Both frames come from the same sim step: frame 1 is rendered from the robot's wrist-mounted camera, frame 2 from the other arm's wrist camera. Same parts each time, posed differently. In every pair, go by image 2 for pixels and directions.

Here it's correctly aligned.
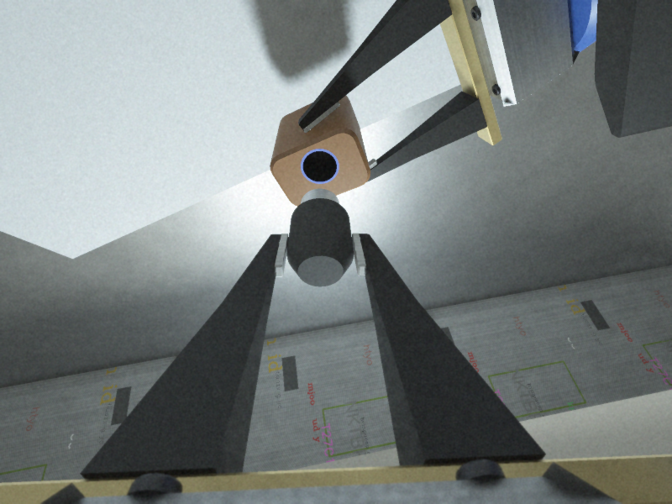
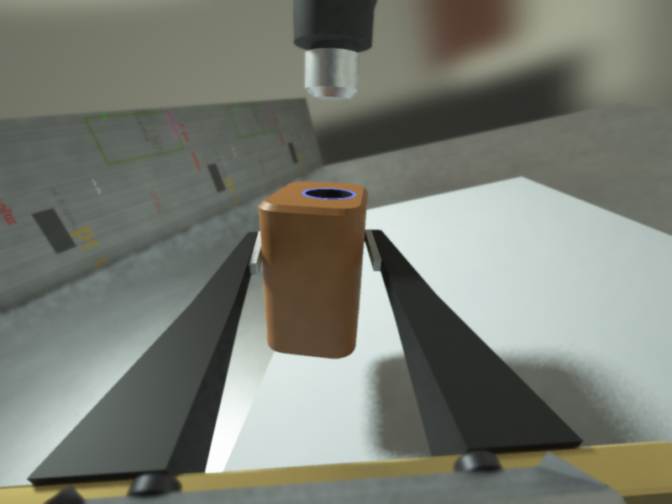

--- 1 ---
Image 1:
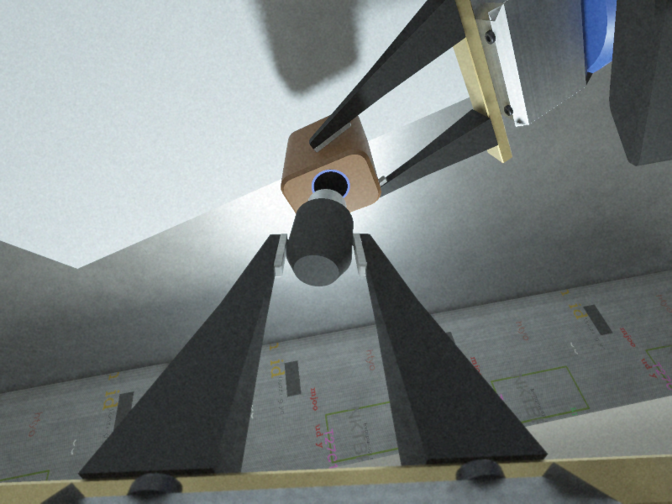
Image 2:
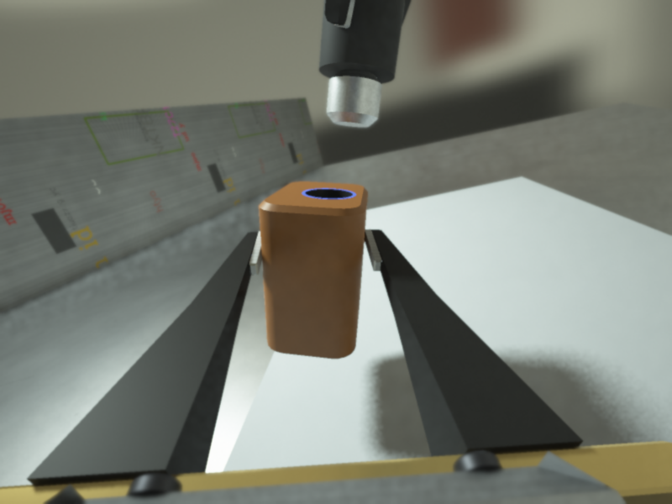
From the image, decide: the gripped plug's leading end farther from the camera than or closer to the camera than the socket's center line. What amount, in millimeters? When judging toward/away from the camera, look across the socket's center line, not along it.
Closer, 1 mm
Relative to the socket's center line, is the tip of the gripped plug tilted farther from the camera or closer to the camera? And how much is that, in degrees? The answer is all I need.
Closer, 5 deg
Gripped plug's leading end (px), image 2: [351, 124]

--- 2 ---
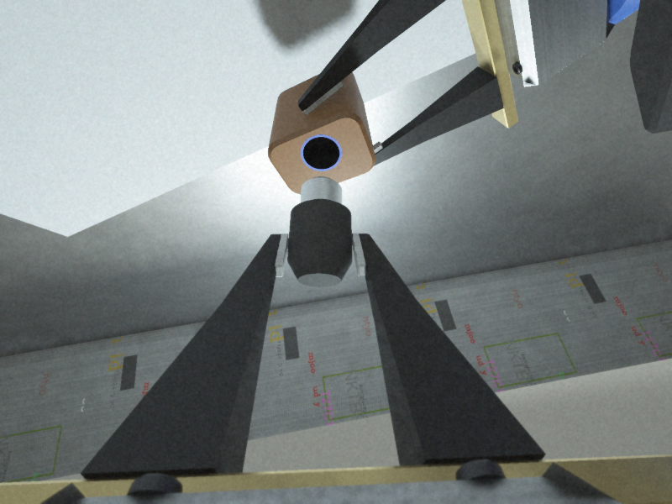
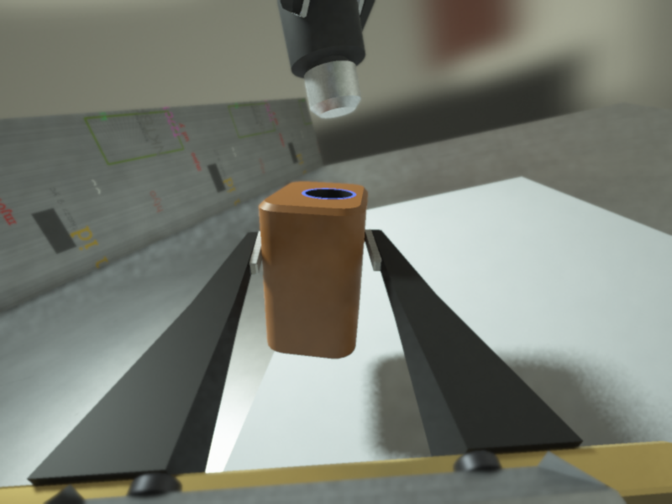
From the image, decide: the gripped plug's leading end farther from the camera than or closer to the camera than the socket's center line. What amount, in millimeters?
Closer, 1 mm
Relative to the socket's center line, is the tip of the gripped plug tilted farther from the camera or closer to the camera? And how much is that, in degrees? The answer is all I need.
Closer, 10 deg
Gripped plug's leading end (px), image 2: [337, 112]

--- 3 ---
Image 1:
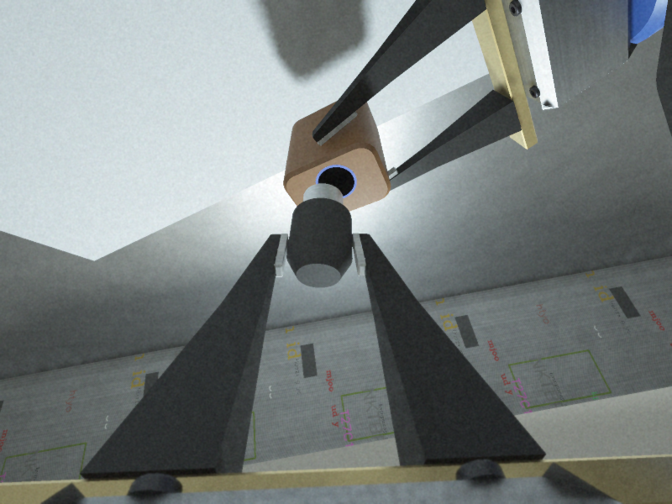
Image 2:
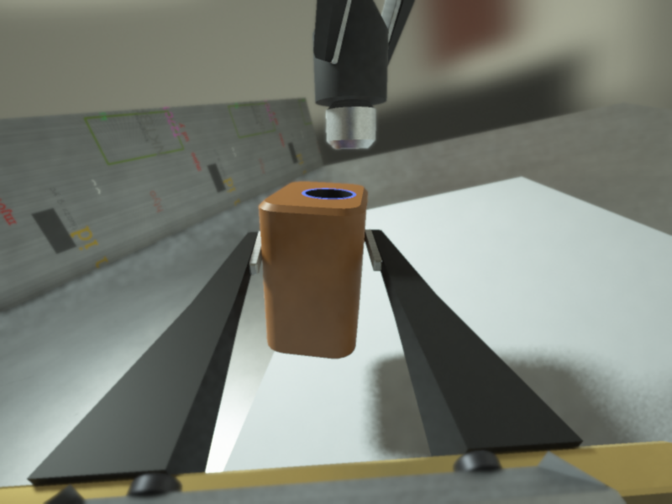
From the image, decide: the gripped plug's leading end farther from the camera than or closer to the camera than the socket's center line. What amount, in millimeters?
Farther, 2 mm
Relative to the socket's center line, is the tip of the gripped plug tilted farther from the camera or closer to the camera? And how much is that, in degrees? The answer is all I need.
Closer, 4 deg
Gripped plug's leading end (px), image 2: [351, 148]

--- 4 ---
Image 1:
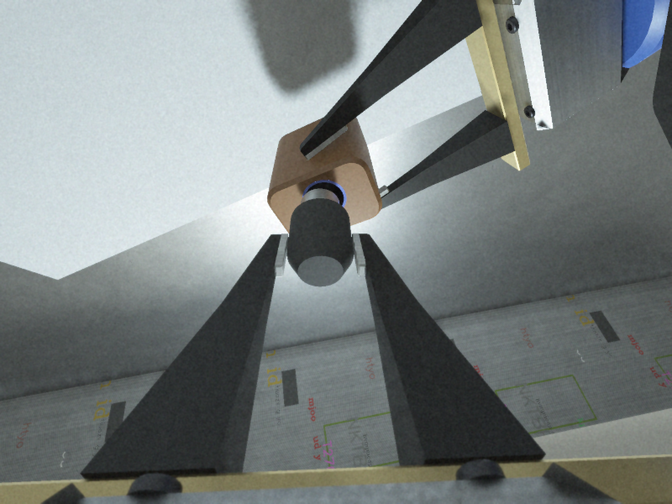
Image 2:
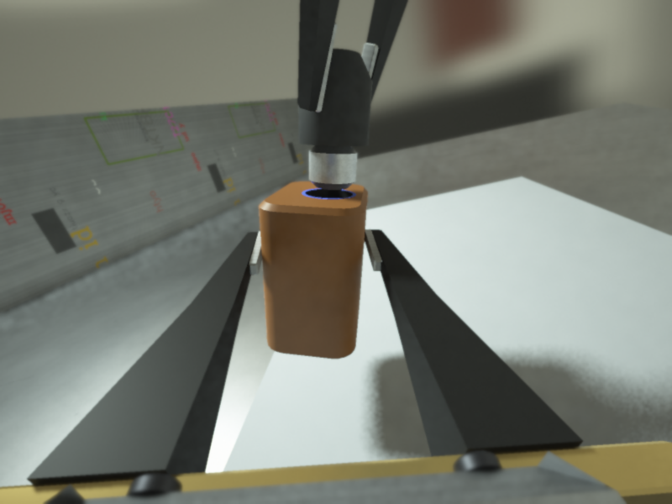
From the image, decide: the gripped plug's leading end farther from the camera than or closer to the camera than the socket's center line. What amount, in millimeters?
Farther, 2 mm
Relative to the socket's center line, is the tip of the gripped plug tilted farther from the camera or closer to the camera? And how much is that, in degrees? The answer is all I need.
0 deg
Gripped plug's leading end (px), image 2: [332, 186]
